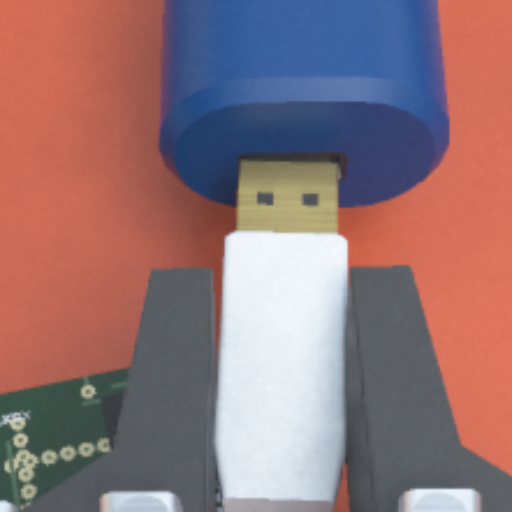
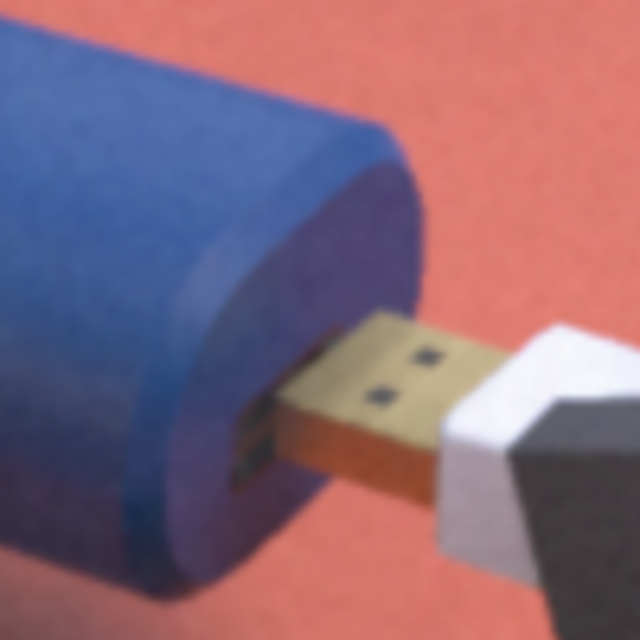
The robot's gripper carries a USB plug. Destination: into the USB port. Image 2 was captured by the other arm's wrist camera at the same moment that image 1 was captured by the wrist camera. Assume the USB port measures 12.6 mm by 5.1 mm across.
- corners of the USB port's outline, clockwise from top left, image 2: x=237, y=420, x=339, y=327, x=336, y=397, x=235, y=490
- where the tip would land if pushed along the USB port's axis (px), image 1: x=288, y=152
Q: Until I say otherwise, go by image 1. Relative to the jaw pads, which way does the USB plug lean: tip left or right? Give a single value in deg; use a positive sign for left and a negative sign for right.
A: -3
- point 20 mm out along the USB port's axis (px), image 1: x=295, y=305
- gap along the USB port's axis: 2.9 mm
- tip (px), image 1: x=288, y=171
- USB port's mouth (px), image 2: x=287, y=408
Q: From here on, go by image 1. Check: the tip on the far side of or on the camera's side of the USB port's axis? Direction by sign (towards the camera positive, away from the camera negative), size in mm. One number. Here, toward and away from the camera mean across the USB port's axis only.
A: 3.2
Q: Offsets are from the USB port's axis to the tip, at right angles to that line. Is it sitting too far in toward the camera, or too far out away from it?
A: Too far in toward the camera
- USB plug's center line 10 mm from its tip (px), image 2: x=464, y=429
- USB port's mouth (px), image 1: x=292, y=167
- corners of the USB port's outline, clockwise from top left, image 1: x=241, y=156, x=343, y=154, x=340, y=179, x=242, y=180
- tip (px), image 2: x=324, y=382
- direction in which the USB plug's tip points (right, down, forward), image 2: [-0.79, -0.38, 0.47]
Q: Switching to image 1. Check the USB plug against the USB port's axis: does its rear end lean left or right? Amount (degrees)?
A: left, 3 degrees
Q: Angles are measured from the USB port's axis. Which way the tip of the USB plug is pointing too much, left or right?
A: It points too much to the right.
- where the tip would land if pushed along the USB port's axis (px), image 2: x=284, y=369
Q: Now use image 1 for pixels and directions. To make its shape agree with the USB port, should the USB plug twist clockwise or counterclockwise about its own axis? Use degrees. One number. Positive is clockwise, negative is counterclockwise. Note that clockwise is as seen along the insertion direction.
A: 0
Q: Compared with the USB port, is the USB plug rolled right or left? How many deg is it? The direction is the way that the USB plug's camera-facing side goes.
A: 0 degrees
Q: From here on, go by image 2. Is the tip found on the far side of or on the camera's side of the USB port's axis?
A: camera's side
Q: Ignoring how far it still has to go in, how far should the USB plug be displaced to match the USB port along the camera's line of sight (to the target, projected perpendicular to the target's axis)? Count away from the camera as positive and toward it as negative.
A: +2.3 mm
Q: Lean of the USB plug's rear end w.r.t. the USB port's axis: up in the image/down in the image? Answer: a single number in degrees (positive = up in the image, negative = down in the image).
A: -1
